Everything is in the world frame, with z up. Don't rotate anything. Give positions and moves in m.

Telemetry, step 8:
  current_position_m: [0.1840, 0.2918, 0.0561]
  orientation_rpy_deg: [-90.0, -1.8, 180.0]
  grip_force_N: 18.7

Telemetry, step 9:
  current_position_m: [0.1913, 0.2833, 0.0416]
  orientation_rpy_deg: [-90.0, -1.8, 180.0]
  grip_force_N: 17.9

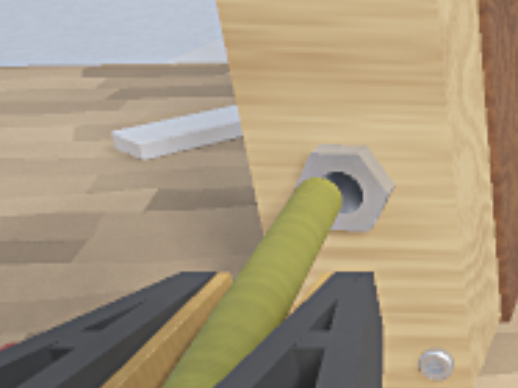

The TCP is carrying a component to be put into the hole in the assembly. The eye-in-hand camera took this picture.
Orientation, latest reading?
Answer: [-90.0, -1.8, 180.0]
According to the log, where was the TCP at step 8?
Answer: [0.1840, 0.2918, 0.0561]
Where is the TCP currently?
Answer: [0.1913, 0.2833, 0.0416]
